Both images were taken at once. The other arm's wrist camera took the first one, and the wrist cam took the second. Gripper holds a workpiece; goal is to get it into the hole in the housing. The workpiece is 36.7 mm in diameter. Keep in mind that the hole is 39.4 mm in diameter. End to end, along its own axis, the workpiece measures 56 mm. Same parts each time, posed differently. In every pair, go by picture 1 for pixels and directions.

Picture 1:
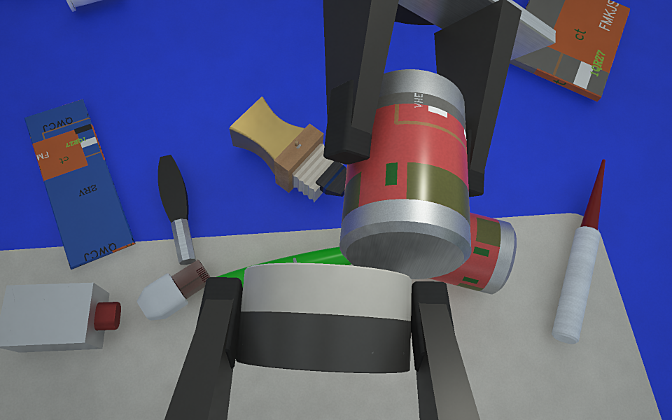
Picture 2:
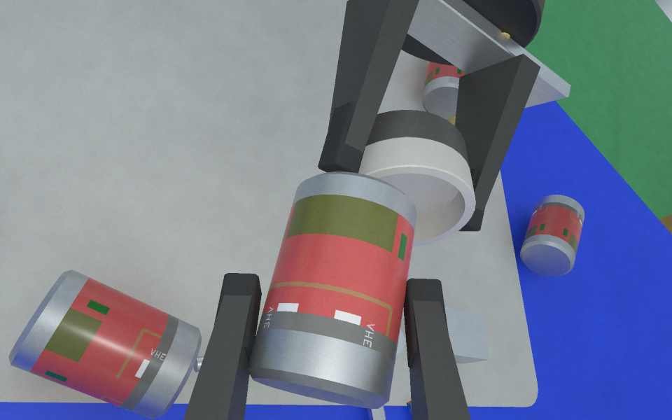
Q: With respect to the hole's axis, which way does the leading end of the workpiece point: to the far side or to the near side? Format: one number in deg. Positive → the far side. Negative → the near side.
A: -15

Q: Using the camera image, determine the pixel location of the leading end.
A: [403, 258]

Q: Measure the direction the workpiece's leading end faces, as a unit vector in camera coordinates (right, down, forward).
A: [-0.09, 0.87, -0.48]

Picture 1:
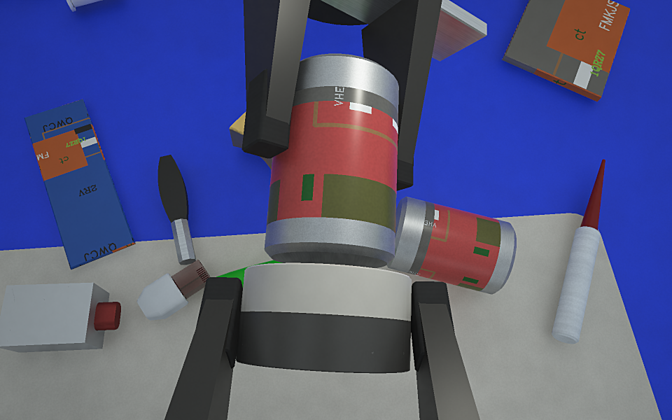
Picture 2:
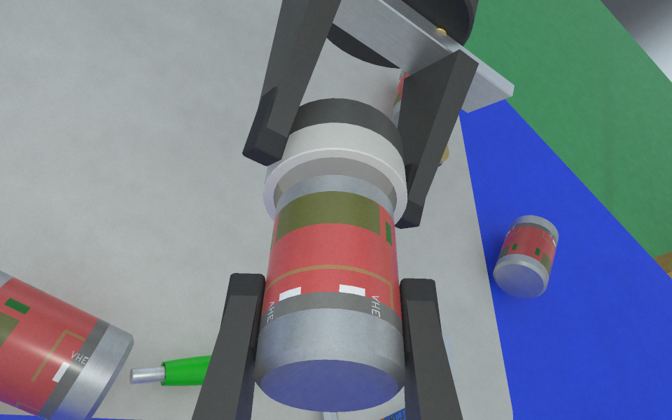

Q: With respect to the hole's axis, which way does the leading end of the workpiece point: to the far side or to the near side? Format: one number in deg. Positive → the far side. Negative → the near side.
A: 0

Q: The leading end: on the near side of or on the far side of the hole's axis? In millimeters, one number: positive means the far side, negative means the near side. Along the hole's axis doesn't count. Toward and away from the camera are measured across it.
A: 0.0

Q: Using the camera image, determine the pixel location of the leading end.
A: [329, 261]

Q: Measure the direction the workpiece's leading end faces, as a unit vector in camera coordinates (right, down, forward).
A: [-0.05, 0.97, -0.25]

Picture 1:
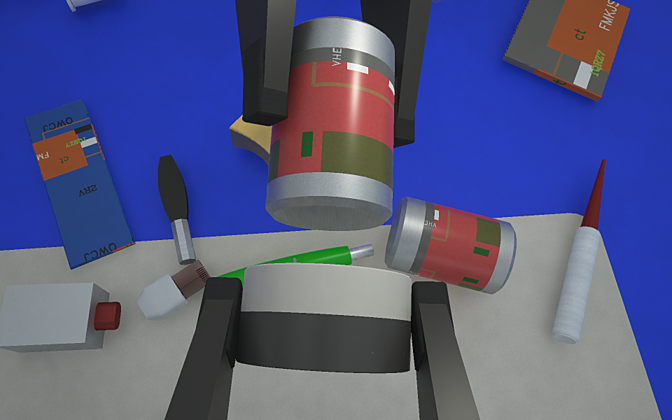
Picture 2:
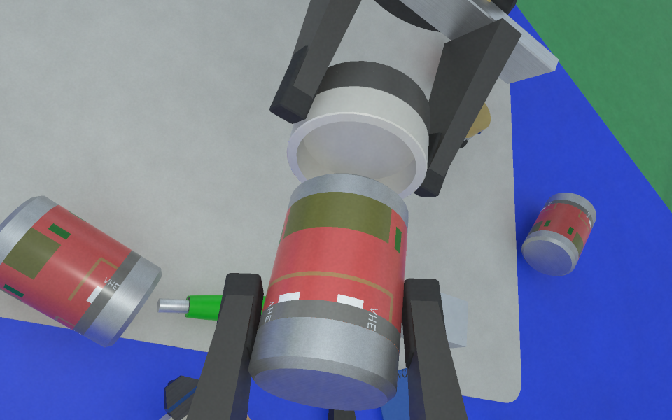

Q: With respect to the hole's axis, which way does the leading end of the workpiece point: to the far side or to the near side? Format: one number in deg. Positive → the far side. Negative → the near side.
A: 0

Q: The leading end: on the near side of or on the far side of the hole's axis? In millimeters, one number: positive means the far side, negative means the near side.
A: 0.9

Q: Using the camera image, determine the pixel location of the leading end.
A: [328, 219]

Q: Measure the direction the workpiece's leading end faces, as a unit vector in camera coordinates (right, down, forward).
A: [-0.04, 0.97, -0.24]

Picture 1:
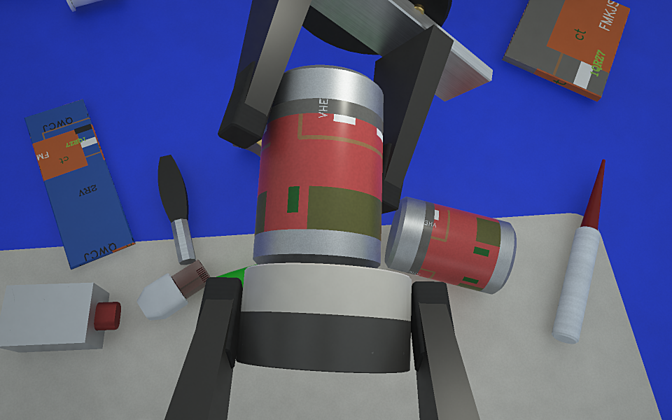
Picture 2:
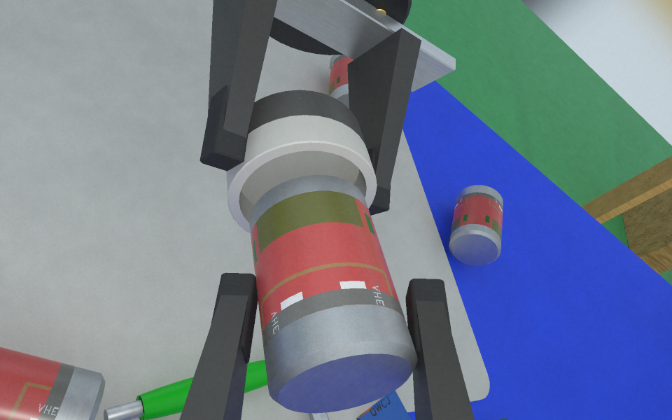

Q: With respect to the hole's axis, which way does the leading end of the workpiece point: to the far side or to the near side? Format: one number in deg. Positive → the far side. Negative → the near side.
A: 1

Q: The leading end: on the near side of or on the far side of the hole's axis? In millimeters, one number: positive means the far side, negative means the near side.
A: 3.6

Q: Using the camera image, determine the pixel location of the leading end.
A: [316, 269]

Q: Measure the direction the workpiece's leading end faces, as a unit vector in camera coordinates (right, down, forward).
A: [-0.04, 0.97, -0.23]

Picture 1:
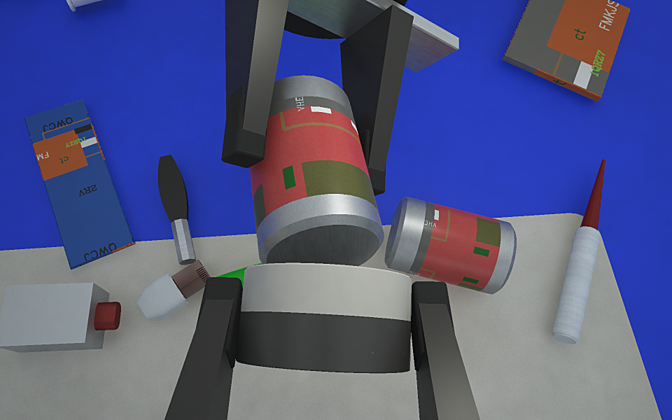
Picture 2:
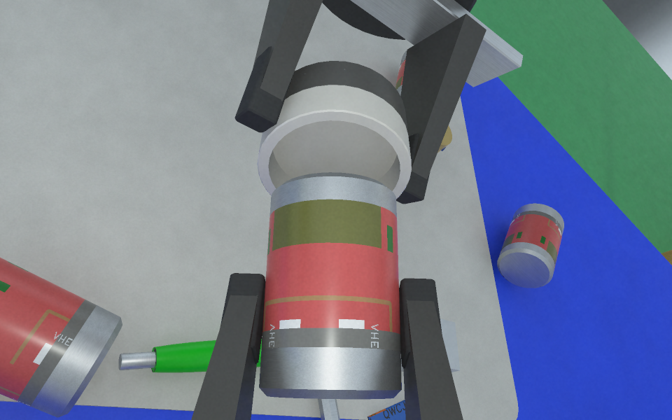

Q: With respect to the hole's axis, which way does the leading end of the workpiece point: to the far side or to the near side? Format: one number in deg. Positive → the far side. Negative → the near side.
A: -18

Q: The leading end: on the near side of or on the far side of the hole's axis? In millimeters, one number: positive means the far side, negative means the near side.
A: 2.4

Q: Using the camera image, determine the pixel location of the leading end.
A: [323, 254]

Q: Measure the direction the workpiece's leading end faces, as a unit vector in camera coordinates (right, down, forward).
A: [0.18, 0.84, -0.52]
